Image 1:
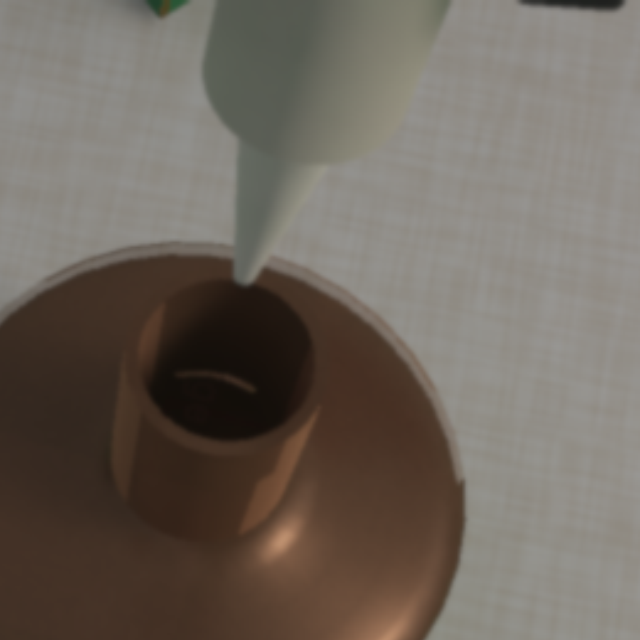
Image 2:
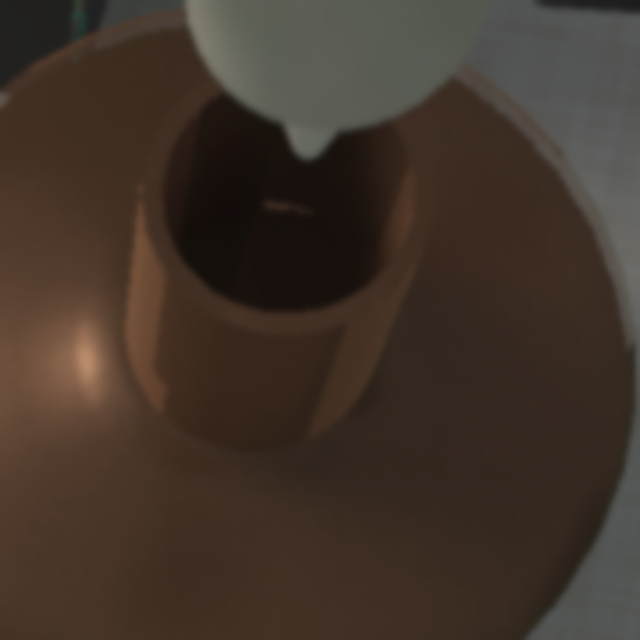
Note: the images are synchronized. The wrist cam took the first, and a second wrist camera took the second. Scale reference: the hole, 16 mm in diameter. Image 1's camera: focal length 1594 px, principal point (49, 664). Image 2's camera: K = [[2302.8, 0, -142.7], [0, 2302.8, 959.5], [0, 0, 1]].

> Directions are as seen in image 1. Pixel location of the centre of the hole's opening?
(227, 359)
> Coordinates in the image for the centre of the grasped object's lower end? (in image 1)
(243, 275)
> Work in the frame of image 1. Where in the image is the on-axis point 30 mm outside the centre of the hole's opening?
(276, 176)
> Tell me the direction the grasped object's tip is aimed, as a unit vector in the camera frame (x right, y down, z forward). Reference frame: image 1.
[-0.07, 0.36, 0.93]
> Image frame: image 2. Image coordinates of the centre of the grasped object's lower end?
(308, 142)
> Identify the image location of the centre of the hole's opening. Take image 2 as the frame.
(287, 192)
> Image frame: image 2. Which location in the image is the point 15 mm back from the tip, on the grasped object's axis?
(325, 45)
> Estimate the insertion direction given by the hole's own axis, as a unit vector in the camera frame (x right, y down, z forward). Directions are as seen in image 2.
[0.08, 0.10, 0.99]
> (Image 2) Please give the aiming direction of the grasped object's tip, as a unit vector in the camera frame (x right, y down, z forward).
[0.14, -0.01, 0.99]
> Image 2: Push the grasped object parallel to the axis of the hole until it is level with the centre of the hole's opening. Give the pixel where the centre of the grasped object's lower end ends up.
(287, 224)
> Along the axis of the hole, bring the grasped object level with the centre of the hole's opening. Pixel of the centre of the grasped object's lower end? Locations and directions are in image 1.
(227, 338)
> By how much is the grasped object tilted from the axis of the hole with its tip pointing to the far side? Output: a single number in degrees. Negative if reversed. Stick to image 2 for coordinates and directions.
6.9
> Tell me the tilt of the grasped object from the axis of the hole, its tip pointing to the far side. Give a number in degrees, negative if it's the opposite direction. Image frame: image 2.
6.9
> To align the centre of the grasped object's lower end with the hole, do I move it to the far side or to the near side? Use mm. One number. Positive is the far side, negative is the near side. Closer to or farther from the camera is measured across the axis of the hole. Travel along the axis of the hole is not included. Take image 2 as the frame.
2.0
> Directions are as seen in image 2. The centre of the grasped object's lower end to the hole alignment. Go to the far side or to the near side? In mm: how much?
far side, 2.0 mm
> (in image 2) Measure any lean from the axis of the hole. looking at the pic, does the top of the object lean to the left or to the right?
left
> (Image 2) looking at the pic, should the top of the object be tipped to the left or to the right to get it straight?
right
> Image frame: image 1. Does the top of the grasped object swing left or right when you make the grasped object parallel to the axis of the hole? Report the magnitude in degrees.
left, 1.7°
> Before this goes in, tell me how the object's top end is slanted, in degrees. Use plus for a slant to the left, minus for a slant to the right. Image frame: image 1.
-1.7°
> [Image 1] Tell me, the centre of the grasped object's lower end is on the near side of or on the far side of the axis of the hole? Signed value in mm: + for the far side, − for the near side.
2.0
